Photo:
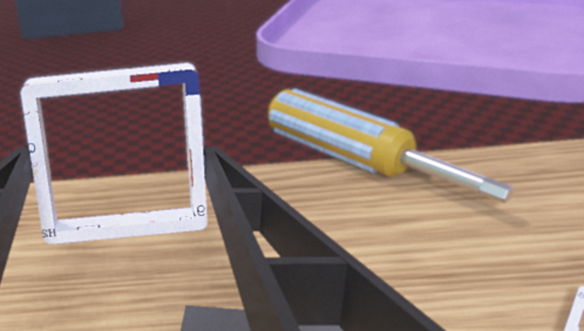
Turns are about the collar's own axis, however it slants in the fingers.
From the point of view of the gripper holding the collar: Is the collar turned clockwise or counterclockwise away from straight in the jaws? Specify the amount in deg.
counterclockwise, 5°

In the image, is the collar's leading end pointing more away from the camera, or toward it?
away

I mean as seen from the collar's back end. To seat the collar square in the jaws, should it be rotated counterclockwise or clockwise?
clockwise
